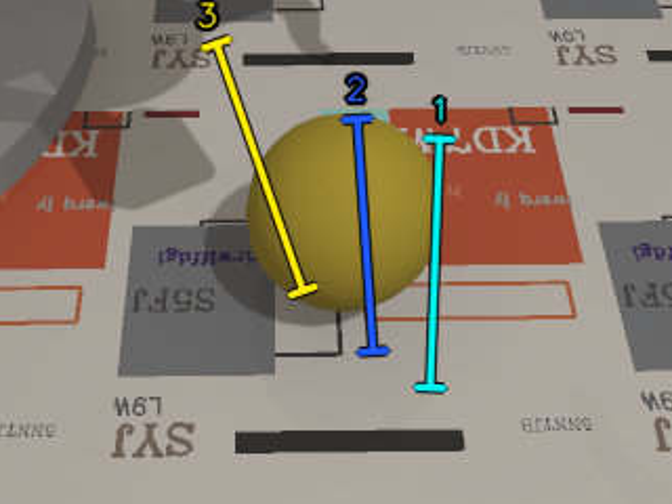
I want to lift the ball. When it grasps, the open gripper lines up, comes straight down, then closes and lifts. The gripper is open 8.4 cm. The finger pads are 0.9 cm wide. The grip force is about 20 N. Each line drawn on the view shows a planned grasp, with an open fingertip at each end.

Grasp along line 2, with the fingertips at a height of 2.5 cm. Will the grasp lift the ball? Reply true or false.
true
